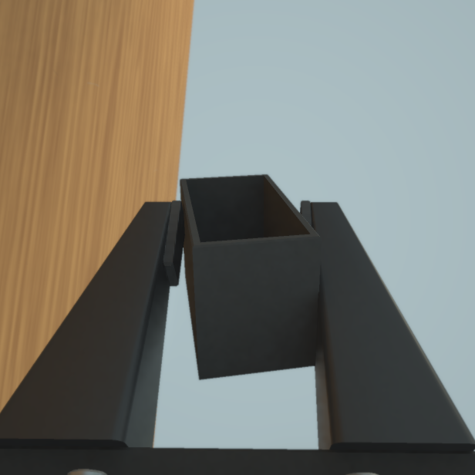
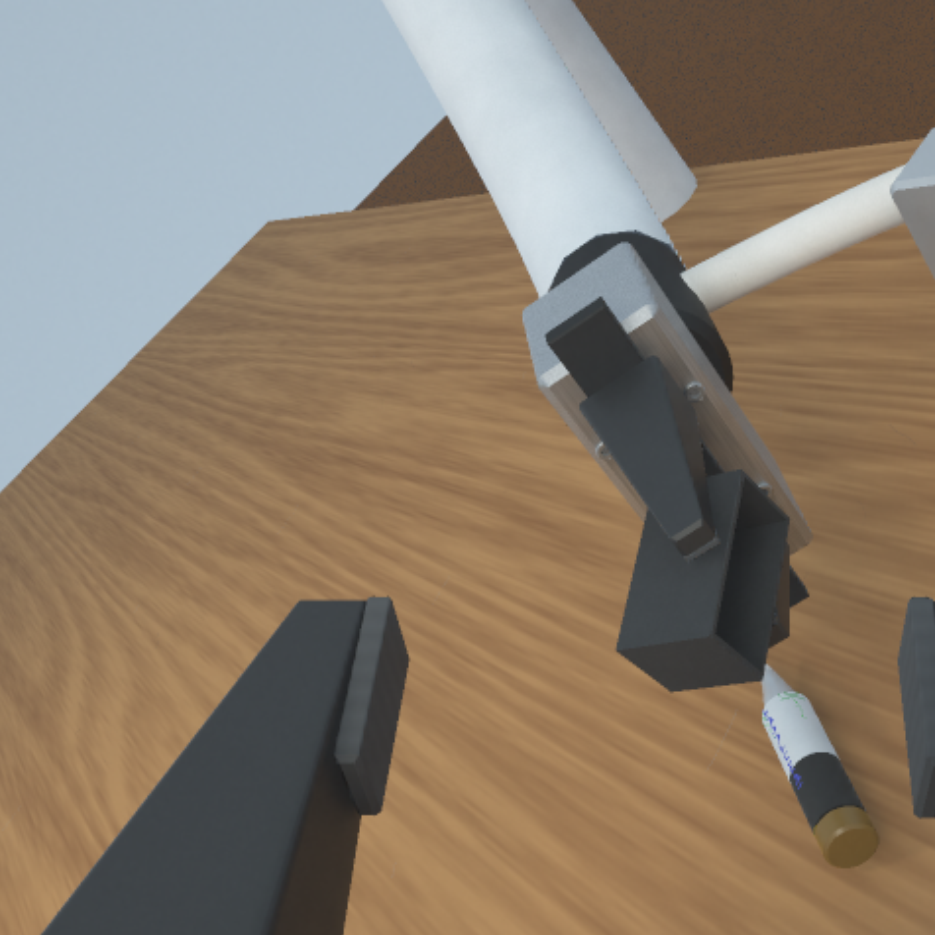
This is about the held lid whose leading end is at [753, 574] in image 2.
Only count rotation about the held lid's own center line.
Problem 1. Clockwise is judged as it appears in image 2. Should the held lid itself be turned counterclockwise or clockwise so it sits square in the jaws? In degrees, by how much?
12° clockwise
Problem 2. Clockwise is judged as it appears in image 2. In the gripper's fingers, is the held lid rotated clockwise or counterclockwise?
counterclockwise
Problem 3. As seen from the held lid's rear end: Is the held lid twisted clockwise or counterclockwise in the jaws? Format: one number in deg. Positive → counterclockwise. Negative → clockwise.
-12
